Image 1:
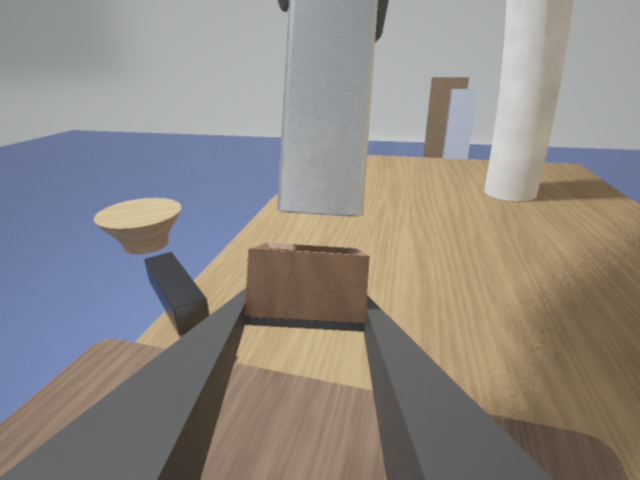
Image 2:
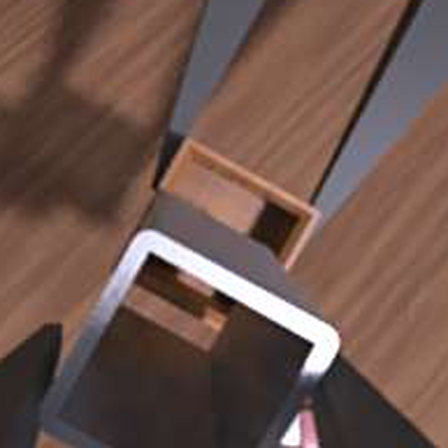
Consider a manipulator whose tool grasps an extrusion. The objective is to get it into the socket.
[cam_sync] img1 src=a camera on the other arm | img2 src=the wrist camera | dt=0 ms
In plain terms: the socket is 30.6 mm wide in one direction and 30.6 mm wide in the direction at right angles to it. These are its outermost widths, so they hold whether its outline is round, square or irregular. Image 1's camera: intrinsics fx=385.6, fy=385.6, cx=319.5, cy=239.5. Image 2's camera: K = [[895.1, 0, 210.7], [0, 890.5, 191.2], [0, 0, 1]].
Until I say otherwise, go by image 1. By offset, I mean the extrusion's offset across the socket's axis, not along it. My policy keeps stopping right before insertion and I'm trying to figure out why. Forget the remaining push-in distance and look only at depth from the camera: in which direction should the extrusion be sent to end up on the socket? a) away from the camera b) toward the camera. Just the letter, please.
b

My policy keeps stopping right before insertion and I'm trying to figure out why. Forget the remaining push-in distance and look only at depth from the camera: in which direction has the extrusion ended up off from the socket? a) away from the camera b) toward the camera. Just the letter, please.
a

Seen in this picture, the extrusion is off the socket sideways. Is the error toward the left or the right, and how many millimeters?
Toward the right, 2.7 mm
